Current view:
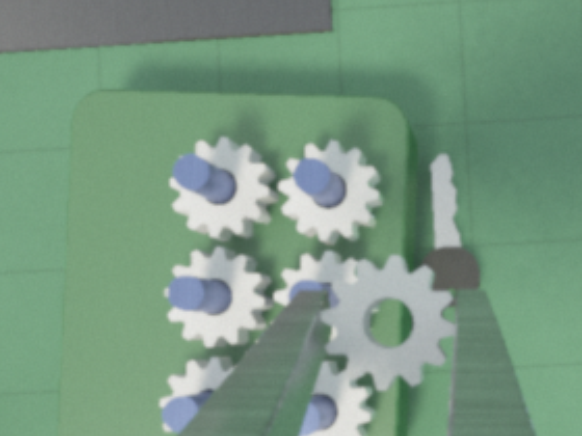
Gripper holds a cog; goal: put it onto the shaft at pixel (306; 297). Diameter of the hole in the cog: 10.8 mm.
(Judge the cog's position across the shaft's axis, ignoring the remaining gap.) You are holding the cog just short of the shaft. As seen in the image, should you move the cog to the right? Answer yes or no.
No
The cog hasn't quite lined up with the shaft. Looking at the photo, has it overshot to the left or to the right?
It has overshot to the right.
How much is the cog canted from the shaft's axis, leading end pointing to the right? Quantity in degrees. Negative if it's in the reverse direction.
-2
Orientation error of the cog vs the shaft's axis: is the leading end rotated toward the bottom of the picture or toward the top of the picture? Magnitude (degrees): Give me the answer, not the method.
Up, 1°
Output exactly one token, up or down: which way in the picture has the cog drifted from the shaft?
down
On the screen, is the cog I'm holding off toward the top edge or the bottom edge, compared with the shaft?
bottom
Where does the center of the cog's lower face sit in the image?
[393, 322]
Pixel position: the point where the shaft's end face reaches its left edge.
[287, 297]
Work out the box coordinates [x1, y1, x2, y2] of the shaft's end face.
[287, 278, 324, 315]
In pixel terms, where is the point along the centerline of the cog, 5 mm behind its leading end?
[391, 322]
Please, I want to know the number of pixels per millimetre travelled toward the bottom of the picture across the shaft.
3.9
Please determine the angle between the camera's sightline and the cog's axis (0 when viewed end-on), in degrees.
7°
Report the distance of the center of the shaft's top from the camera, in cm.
20.2 cm
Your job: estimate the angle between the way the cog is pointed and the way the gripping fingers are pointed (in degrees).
30°
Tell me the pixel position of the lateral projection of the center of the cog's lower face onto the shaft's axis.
[275, 290]
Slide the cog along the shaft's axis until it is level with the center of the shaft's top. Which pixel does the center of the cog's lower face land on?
[409, 325]
